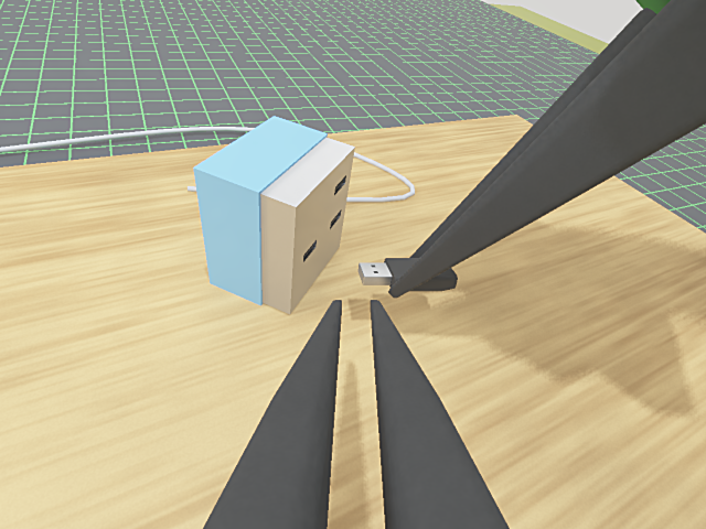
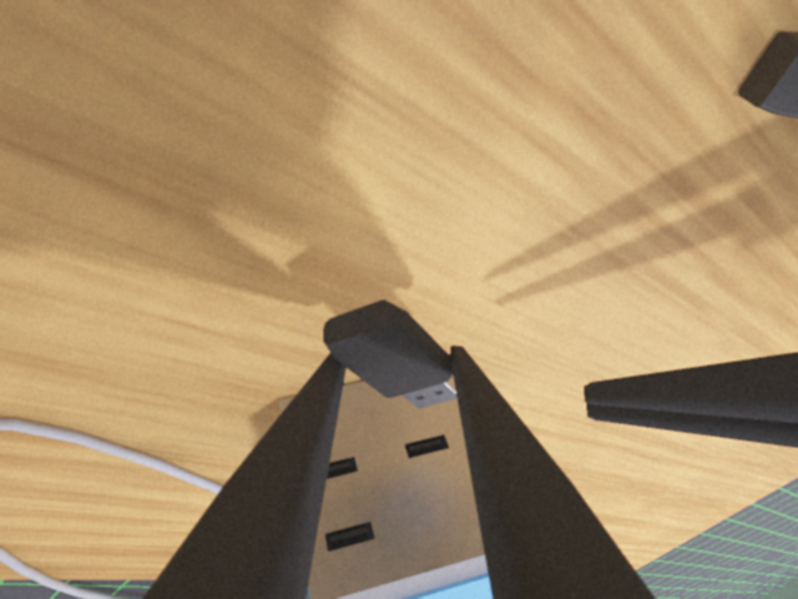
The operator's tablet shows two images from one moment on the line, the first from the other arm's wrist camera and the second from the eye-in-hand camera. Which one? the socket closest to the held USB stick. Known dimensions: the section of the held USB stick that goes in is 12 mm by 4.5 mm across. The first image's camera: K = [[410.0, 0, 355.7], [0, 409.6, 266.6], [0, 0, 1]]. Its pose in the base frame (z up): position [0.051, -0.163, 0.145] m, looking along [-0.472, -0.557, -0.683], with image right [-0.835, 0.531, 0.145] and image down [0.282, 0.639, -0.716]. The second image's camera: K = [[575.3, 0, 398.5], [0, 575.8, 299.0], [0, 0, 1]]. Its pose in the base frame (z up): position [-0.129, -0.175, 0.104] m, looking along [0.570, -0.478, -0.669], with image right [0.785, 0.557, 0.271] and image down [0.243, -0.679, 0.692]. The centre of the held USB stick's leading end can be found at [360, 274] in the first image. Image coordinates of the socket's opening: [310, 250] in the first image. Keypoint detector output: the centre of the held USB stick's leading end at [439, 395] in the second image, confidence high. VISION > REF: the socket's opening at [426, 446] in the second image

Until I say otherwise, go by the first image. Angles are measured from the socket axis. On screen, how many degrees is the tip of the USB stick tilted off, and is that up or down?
21°, down
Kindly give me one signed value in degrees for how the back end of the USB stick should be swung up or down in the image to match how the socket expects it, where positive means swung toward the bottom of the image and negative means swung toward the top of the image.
+21°
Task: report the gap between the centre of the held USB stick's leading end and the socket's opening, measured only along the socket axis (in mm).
25
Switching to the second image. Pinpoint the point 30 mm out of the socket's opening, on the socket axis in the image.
[432, 384]
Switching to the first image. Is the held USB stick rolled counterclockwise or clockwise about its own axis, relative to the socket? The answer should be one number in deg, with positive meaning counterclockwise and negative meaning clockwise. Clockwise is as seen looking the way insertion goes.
-16
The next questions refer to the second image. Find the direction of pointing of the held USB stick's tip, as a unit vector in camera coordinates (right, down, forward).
[0.48, 0.50, 0.72]
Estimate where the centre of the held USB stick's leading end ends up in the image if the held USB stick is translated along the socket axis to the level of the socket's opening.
[433, 445]
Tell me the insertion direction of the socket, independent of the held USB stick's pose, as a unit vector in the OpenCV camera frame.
[-0.01, 0.70, 0.72]
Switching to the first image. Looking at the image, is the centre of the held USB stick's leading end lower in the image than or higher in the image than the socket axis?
lower
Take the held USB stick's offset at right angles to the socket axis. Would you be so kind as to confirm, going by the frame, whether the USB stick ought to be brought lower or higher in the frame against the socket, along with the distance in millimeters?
Higher, 1 mm
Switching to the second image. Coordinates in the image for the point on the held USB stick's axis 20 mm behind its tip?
[401, 362]
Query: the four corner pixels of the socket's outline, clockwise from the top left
[403, 444], [444, 434], [449, 448], [408, 458]
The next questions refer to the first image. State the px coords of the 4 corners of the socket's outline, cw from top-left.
[316, 238], [316, 247], [303, 263], [303, 255]
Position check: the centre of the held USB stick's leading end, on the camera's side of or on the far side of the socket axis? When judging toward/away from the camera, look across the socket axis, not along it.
camera's side
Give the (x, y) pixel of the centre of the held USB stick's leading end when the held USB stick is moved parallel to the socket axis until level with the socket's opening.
[307, 252]
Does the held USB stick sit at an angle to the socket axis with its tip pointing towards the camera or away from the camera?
towards
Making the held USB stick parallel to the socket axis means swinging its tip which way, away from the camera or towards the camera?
away
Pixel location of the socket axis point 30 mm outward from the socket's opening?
[373, 276]
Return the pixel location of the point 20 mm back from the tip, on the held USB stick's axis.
[406, 274]
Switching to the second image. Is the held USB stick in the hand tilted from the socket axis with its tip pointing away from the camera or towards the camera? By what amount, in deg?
13° away
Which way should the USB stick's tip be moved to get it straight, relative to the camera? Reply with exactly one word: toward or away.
toward
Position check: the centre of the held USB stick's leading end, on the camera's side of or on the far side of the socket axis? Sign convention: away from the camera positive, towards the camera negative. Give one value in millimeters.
0
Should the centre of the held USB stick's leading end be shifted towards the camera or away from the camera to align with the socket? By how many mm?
0 mm
